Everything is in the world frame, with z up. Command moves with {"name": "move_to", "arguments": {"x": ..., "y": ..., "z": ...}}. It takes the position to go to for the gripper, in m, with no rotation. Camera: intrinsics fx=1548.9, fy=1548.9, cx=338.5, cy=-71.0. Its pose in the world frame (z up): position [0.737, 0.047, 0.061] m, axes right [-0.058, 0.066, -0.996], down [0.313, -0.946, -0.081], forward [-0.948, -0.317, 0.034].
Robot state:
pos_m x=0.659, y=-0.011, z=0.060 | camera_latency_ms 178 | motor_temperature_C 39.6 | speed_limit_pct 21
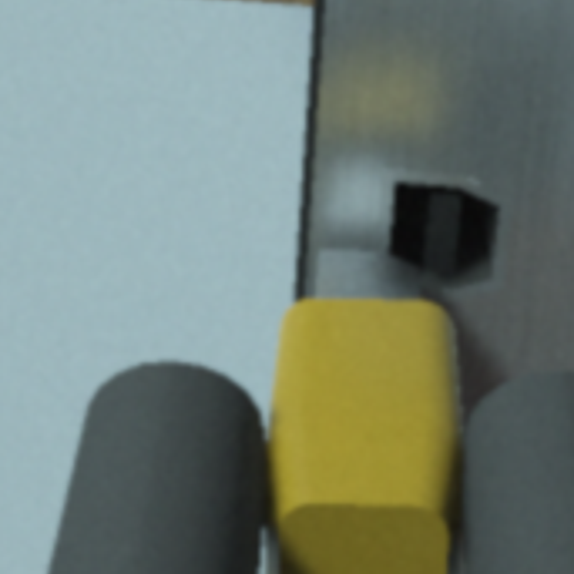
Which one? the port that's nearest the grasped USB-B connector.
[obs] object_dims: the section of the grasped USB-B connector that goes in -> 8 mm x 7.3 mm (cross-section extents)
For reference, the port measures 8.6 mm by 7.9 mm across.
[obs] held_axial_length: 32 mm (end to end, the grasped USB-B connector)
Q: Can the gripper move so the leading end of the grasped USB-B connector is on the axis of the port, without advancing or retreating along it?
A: {"name": "move_to", "arguments": {"x": 0.659, "y": -0.007, "z": 0.055}}
